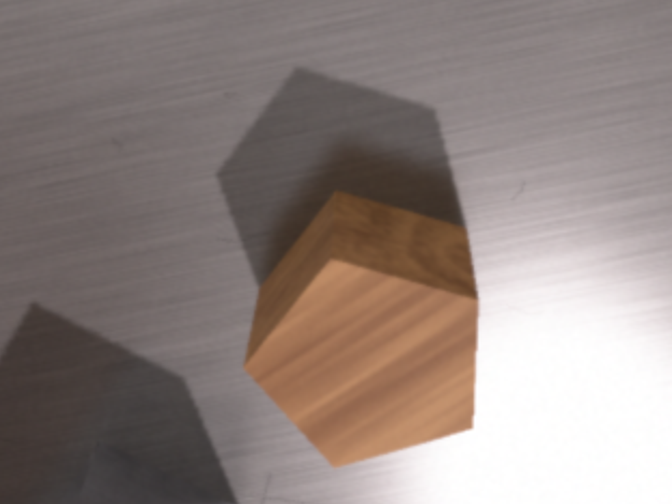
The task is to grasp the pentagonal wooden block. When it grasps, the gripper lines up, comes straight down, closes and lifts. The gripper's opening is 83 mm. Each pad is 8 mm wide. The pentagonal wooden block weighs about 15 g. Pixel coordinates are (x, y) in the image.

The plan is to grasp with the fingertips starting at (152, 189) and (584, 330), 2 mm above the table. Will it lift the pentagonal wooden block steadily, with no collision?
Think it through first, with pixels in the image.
Way in: clear.
The fingers overlap it by 21 mm from their tips.
Width at the pads: 34 mm
Once gripped, the pads press on it about 20° from head-on.
Weight: about 15 g
Center of mass: (372, 325), 7 mm horizontally from the middle of where it's gripped
The pads can hold that.
Answer: Yes
